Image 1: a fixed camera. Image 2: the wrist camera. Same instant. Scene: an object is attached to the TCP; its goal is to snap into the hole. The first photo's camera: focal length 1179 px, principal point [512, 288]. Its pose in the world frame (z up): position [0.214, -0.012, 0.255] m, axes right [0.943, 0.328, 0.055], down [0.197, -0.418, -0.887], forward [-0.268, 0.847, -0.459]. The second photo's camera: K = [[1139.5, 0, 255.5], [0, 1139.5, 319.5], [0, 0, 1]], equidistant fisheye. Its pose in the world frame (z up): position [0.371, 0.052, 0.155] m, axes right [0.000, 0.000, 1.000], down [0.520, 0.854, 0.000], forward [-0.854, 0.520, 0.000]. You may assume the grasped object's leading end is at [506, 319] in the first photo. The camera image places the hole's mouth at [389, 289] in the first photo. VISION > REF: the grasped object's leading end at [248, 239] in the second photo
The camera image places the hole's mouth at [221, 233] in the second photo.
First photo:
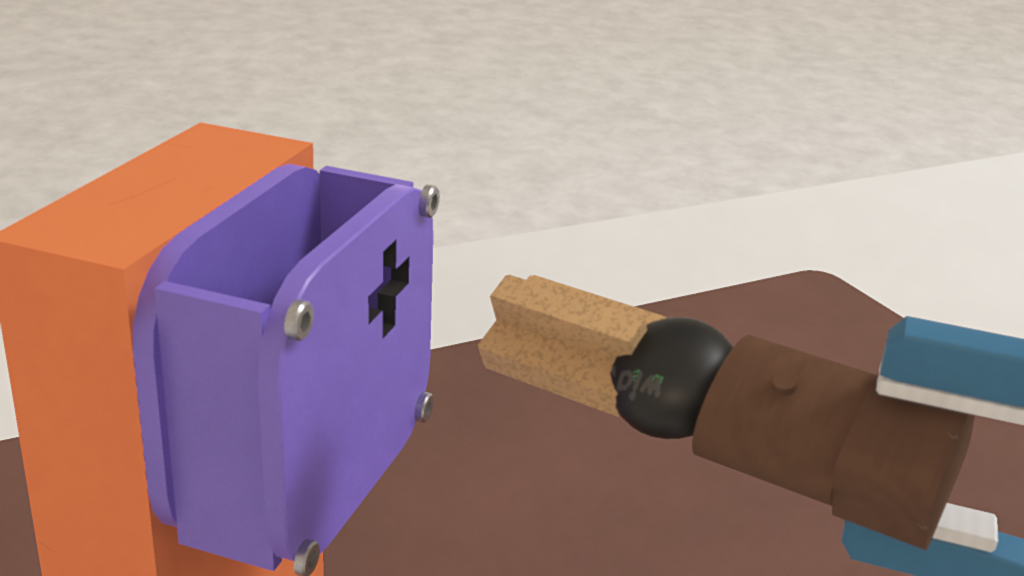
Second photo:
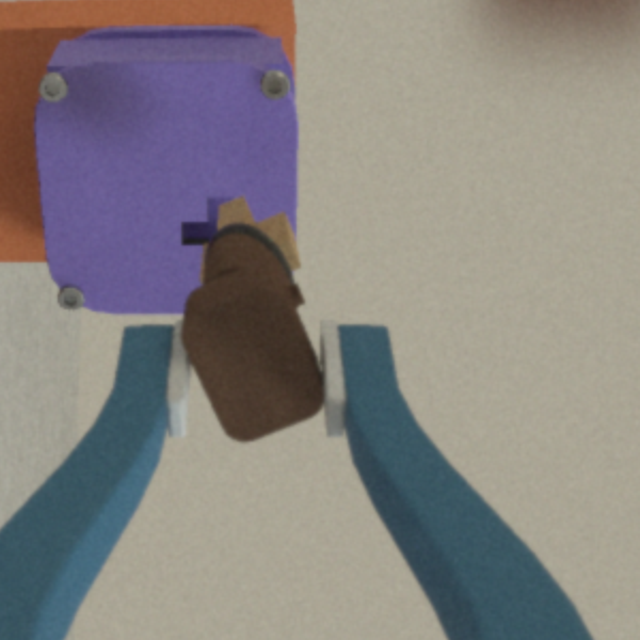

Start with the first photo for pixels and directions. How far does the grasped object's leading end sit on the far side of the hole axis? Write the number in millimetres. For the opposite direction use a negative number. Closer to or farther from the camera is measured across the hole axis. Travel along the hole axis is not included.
-14.8

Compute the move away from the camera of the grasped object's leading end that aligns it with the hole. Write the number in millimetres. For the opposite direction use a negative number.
14.8

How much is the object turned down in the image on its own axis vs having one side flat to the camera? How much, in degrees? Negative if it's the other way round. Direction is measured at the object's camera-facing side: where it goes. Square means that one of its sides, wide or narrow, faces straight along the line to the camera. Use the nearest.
-34

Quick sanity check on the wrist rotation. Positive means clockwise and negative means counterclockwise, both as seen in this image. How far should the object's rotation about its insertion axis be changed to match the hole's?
23°

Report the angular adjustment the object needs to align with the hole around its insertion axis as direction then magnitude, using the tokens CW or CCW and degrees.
CW 23

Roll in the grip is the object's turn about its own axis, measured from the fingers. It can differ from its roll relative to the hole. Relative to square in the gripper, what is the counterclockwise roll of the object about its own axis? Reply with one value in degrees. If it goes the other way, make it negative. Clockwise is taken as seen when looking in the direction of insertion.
23

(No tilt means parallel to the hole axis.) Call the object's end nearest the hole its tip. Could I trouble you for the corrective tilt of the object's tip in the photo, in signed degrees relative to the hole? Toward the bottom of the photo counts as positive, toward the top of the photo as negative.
+6°

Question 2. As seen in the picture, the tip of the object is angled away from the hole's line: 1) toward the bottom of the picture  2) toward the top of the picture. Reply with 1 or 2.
2

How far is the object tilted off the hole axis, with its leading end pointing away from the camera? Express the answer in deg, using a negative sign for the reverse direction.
12

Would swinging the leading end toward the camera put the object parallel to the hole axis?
yes
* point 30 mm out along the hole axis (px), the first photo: [534, 320]
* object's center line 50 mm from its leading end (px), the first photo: [773, 410]
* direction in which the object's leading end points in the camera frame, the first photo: [-0.84, -0.28, 0.46]
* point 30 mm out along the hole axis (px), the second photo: [218, 296]
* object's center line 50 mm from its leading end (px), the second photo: [251, 310]
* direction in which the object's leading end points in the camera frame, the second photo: [-0.01, -0.31, 0.95]
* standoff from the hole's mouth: 28.6 mm
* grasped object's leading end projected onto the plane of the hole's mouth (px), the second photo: [249, 182]
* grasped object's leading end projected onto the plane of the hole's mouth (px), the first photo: [359, 287]
